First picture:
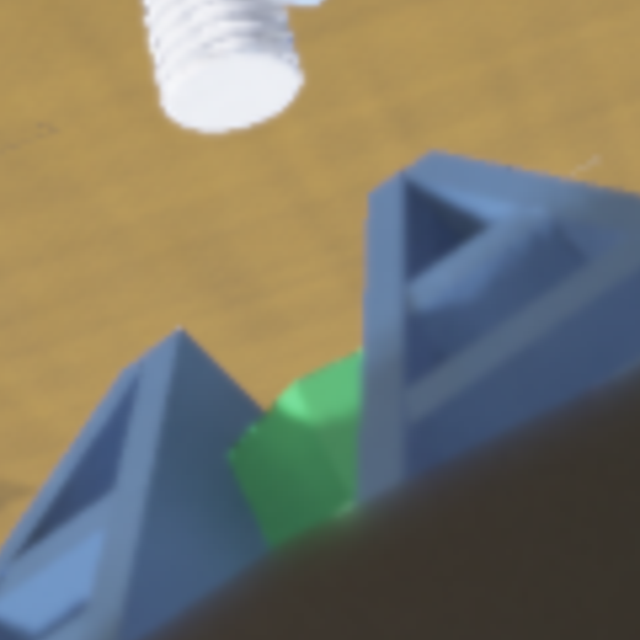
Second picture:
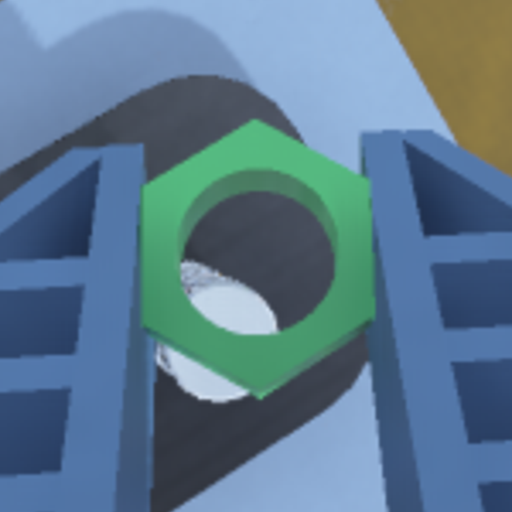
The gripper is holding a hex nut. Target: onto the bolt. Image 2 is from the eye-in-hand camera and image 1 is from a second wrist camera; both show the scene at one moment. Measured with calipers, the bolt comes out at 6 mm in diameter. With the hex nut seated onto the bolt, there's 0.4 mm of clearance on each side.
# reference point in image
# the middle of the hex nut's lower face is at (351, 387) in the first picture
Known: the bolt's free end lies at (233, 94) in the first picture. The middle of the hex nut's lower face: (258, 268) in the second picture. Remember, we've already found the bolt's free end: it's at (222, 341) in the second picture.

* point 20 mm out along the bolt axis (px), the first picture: (336, 563)
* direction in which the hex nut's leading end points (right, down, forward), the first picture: [-0.48, -0.77, 0.42]
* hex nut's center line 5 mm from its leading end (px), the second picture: (257, 250)
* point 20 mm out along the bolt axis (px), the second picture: (295, 394)
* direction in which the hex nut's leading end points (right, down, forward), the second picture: [-0.06, 0.37, 0.93]
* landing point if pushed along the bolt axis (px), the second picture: (219, 252)
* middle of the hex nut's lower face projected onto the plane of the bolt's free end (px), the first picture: (290, 129)

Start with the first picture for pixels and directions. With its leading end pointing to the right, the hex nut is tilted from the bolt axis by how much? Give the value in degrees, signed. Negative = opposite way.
-14

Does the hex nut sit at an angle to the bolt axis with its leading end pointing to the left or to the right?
left

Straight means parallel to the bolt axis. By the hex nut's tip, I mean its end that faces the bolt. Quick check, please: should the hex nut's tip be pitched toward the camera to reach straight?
No

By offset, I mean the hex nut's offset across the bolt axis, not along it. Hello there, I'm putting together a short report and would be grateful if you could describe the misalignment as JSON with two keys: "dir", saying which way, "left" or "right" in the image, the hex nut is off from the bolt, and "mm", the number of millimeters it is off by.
{"dir": "right", "mm": 2.0}

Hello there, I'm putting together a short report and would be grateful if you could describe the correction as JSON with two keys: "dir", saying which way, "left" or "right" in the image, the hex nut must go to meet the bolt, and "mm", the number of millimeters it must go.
{"dir": "left", "mm": 2.0}

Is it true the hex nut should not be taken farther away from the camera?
Yes

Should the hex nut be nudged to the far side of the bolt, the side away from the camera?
No
